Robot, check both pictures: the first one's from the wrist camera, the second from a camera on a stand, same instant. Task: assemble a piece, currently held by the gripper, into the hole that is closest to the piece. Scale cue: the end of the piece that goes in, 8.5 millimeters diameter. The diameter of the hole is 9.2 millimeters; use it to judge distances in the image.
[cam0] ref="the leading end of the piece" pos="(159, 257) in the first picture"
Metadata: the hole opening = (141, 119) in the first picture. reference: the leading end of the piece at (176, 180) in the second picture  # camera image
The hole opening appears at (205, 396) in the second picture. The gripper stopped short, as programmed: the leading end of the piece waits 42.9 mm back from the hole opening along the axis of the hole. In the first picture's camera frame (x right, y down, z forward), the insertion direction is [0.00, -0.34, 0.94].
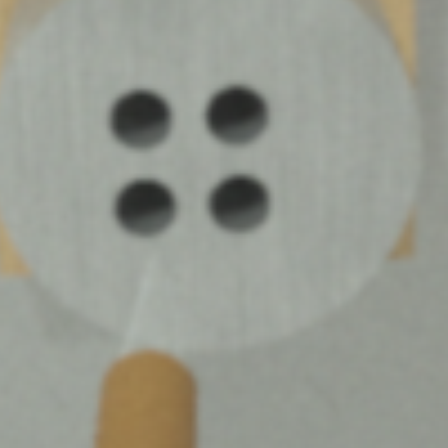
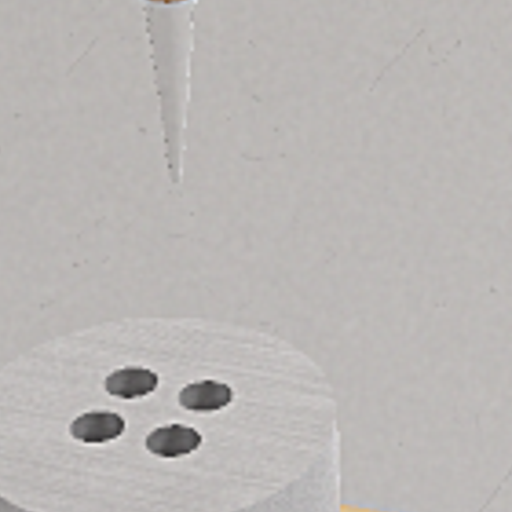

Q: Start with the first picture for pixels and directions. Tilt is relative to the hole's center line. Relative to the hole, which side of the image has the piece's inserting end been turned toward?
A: Right
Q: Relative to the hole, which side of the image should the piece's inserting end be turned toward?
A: Left
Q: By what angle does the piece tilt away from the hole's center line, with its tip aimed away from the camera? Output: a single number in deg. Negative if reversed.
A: 0
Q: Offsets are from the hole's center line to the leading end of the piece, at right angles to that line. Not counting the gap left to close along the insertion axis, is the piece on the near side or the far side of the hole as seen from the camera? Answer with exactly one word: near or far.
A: far
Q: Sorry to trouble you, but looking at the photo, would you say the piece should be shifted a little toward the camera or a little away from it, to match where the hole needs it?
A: toward
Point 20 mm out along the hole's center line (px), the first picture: (141, 173)
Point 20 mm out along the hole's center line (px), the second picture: (199, 295)
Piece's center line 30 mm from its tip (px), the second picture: (169, 15)
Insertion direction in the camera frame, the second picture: [0.00, 0.90, 0.44]
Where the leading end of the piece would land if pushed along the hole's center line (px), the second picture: (190, 400)
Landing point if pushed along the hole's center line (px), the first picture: (155, 131)
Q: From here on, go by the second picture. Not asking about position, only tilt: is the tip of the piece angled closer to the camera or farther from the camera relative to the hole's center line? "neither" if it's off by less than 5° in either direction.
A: neither
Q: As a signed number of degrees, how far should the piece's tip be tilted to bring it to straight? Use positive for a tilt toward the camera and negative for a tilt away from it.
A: -2°
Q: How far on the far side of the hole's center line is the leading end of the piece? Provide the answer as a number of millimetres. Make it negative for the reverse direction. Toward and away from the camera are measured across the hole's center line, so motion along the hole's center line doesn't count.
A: -1
